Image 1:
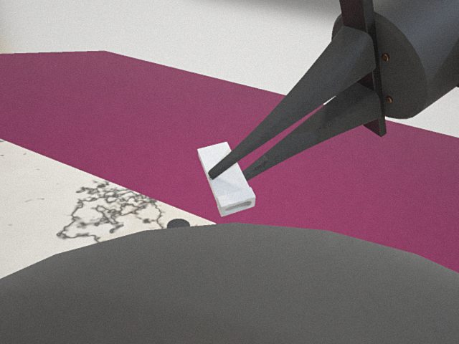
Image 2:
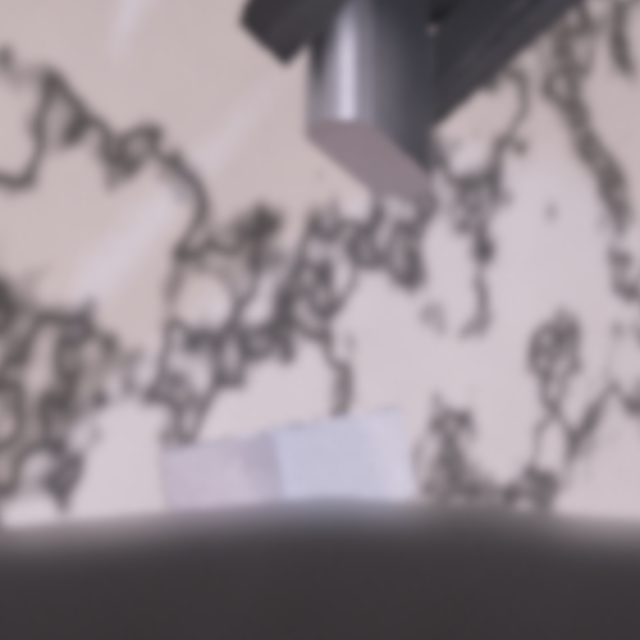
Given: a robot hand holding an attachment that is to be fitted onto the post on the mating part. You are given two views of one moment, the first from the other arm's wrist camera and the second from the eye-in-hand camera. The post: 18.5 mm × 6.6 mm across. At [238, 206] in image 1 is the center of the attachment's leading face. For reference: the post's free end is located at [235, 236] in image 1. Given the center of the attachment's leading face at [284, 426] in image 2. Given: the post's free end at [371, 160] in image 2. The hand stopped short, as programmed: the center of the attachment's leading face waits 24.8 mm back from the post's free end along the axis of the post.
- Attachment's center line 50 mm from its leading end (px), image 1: [214, 154]
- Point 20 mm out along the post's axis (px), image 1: [235, 206]
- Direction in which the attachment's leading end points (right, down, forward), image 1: [0.35, 0.74, -0.58]
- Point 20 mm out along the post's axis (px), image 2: [372, 366]
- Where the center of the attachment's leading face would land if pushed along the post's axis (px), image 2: [288, 170]
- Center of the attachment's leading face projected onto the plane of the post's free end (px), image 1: [238, 242]
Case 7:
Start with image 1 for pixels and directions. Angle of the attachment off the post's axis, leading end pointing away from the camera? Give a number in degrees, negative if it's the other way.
1
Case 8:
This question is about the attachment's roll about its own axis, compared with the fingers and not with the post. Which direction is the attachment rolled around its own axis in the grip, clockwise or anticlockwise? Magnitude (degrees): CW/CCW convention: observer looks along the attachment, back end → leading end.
Anticlockwise, 27°
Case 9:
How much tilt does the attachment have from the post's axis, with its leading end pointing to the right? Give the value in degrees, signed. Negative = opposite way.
21
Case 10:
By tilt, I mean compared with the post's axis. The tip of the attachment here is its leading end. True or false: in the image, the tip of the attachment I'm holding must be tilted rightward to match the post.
False
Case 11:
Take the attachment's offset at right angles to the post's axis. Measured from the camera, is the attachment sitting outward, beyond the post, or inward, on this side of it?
Outward
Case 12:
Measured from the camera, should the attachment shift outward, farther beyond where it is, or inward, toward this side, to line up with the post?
Inward
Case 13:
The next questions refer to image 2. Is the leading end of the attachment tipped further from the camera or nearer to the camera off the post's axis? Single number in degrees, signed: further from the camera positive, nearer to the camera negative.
-18
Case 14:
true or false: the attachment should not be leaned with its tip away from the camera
false
